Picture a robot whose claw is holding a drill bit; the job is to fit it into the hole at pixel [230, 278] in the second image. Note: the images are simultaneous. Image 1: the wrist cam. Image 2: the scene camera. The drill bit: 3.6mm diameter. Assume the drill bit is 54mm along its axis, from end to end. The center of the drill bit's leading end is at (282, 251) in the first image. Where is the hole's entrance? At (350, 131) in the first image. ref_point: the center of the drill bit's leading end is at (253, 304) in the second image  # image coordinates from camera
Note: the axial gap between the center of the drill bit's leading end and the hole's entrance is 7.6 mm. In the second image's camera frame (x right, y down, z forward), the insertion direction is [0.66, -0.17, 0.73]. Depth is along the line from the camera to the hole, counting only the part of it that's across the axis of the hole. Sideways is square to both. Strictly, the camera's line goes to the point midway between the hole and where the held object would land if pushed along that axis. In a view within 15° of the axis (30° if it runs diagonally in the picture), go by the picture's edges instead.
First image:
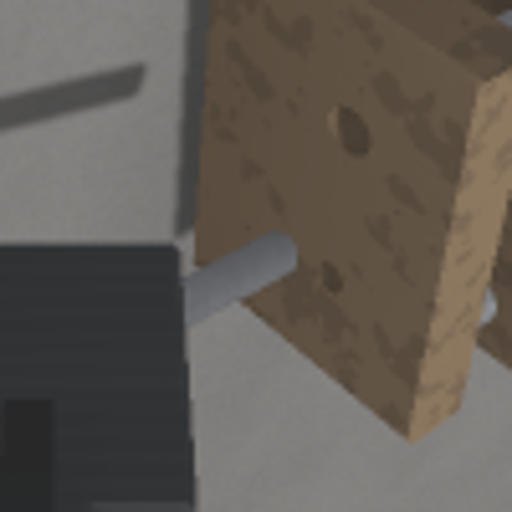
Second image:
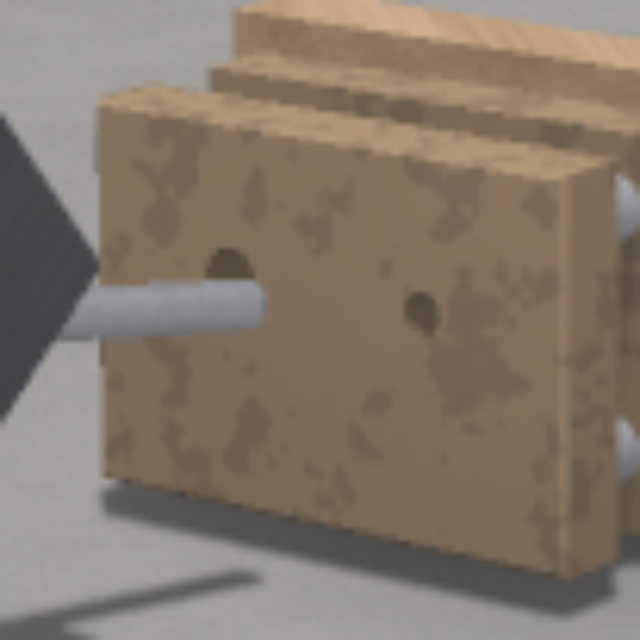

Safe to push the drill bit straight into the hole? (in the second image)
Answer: Not yet. Tilt the drill bit's back end 11.6 deg down in the image and 11.7 deg closer to the camera, pivoting on its leading end. Shift the drill bit 2.3 mm up in the image and 7.8 mm farther from the camera. Then push it straight in.
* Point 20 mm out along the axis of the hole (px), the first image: (163, 244)
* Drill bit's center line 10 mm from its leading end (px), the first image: (206, 292)
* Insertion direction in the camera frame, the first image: [0.76, -0.43, 0.48]
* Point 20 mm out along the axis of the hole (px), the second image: (51, 335)
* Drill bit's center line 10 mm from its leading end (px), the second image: (137, 311)
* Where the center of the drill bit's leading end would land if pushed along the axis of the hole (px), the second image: (320, 282)
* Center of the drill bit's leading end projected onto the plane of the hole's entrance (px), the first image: (347, 209)
